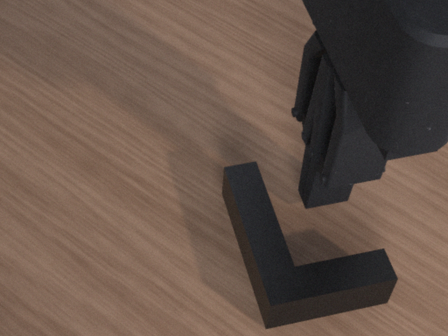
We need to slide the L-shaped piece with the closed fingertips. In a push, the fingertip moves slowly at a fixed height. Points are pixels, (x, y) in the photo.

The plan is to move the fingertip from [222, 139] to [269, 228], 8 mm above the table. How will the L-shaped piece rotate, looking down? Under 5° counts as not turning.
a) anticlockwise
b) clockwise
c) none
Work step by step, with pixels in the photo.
In the photo, it goes mostly down.
The center of mass is at [288, 256].
The push's line passes through the center of mass.
Pushing down, through the center of mass, slides it with almost no turn.
Answer: c
